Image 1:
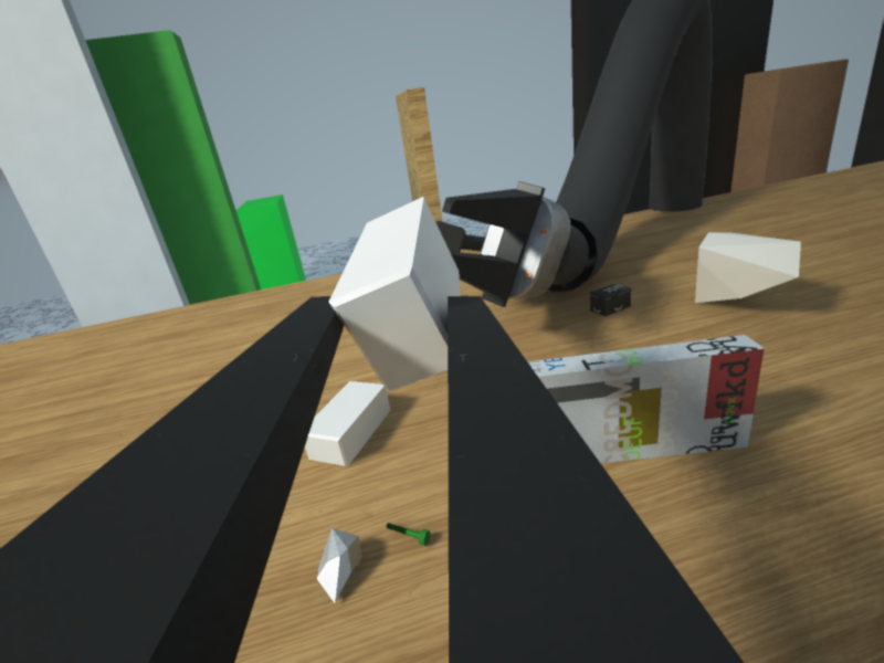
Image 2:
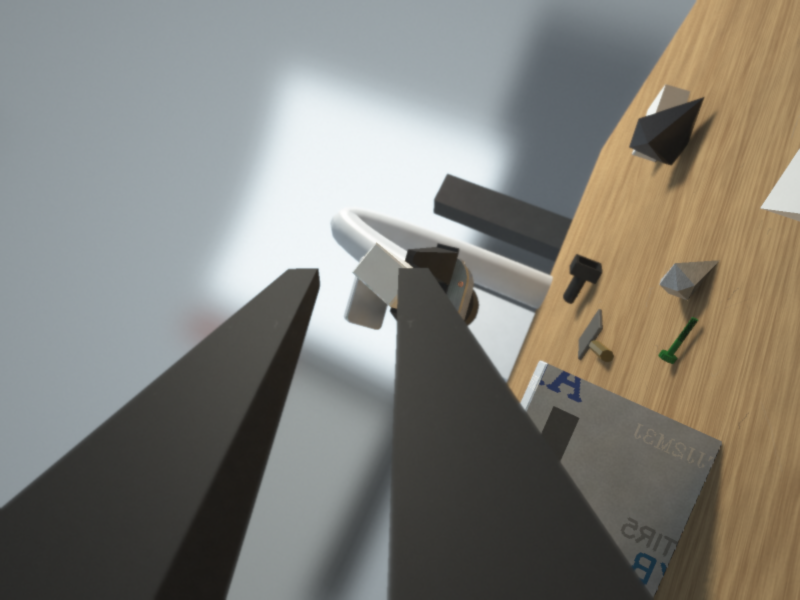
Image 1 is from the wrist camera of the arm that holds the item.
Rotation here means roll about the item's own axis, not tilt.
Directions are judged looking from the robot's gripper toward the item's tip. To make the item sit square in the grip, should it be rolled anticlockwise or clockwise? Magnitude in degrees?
24.2° clockwise
